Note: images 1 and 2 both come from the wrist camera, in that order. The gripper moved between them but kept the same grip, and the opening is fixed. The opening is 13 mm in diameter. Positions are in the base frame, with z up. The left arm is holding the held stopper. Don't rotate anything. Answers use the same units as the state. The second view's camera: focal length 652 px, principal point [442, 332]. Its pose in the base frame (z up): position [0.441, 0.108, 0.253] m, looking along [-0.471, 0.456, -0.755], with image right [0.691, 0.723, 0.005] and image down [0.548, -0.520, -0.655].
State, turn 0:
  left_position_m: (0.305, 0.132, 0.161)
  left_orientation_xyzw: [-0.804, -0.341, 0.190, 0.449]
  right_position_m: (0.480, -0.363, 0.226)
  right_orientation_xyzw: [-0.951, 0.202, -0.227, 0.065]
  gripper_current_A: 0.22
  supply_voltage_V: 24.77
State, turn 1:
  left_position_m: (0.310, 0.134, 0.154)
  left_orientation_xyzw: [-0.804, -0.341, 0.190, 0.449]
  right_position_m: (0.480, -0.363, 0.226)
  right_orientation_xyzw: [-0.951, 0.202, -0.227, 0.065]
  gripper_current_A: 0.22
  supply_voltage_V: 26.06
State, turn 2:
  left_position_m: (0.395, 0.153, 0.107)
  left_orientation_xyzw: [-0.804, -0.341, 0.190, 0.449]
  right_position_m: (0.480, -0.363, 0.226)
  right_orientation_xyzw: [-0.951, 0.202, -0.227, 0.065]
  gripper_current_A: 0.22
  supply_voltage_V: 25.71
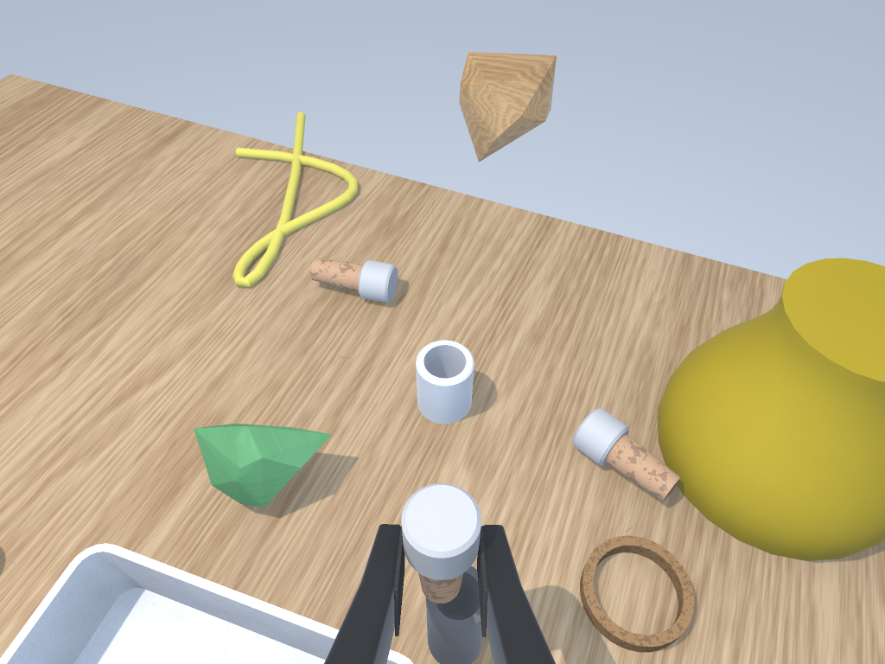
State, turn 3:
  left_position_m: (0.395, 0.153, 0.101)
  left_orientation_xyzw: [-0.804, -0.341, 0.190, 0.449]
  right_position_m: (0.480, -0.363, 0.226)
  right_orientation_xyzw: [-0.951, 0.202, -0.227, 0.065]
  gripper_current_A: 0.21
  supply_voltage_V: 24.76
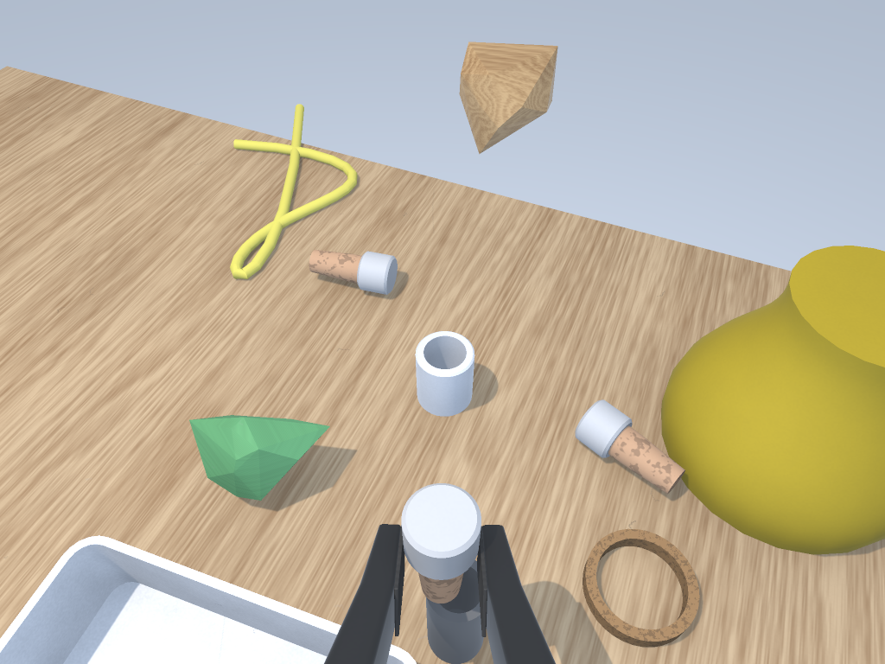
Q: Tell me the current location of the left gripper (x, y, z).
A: (0.395, 0.153, 0.101)
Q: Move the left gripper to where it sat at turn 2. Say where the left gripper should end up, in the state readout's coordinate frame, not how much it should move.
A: (0.395, 0.153, 0.107)
